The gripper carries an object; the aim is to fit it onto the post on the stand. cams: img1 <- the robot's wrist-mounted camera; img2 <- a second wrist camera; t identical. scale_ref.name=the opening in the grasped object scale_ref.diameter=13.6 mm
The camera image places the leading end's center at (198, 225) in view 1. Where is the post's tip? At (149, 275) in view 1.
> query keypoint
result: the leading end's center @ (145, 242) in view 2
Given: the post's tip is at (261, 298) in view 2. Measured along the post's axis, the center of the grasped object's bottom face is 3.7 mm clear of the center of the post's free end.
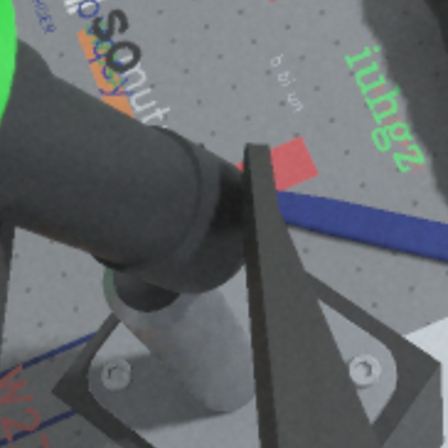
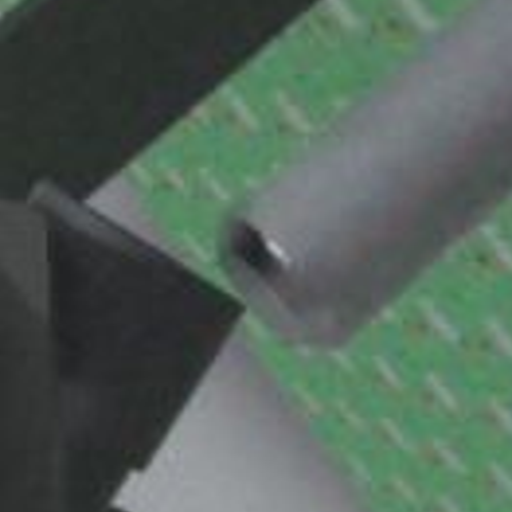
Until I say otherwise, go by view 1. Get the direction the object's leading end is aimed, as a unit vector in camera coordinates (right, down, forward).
[0.48, 0.26, 0.83]
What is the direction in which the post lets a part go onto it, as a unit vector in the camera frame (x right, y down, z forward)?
[0.16, 0.35, 0.92]
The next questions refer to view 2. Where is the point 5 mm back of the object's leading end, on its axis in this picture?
(106, 304)
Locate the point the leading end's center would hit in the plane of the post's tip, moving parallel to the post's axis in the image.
(185, 207)
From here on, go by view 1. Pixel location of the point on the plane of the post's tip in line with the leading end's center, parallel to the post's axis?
(204, 234)
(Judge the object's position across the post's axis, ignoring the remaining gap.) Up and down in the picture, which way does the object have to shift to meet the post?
Down
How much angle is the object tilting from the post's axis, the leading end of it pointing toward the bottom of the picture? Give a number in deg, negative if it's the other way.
-3
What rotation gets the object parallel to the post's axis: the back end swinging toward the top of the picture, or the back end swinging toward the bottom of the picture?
Up
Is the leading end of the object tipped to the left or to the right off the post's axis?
Right
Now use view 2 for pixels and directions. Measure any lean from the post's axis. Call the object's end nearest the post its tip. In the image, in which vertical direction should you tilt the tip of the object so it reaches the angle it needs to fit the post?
Down
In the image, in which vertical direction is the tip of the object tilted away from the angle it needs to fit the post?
Up
